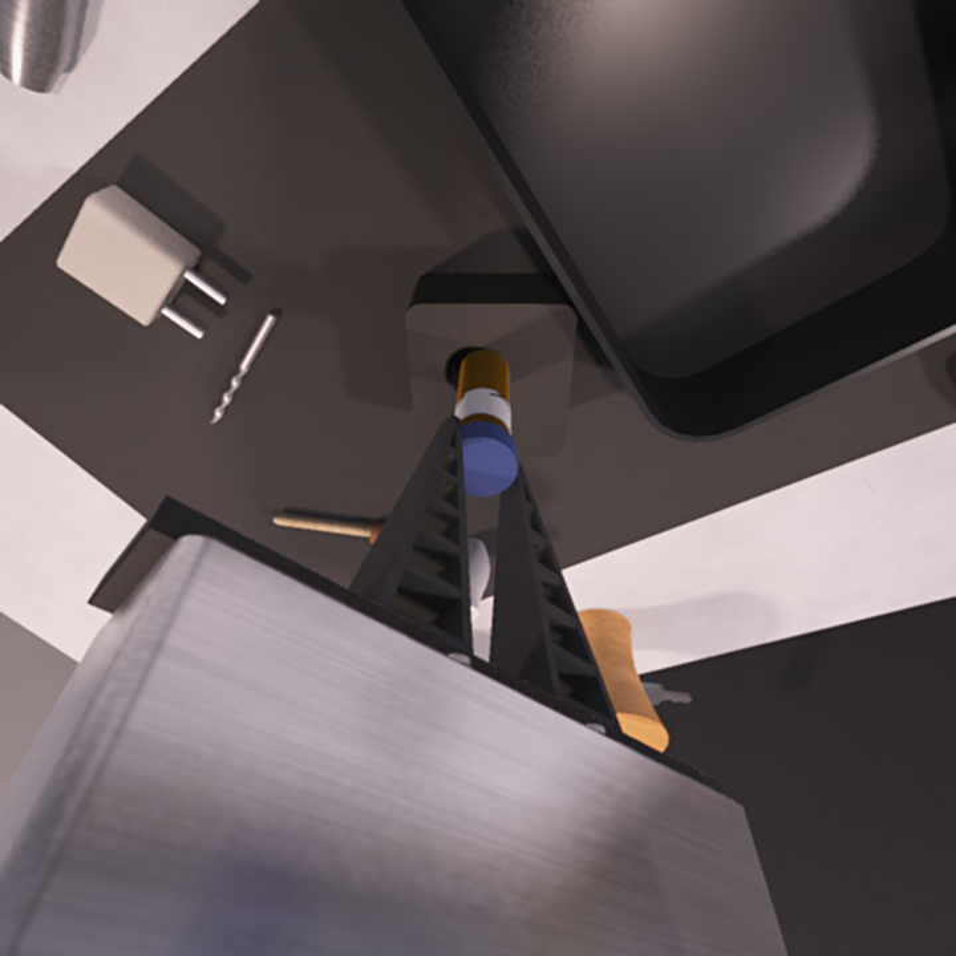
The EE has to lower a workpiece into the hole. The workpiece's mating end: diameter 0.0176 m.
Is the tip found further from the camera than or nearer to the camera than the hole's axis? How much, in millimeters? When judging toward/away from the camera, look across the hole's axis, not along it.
nearer, 1 mm

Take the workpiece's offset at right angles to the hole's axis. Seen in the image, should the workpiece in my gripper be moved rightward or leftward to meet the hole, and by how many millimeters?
Leftward, 4 mm

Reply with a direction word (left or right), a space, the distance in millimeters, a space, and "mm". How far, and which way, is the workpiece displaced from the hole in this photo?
right 4 mm
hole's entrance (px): [472, 372]
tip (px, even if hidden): [484, 370]
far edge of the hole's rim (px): [471, 394]
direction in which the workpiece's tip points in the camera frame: [0.03, -0.62, 0.78]
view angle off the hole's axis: 28.2 deg
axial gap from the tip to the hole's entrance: 0 mm
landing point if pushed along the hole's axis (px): [485, 370]
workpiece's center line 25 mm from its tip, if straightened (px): [483, 406]
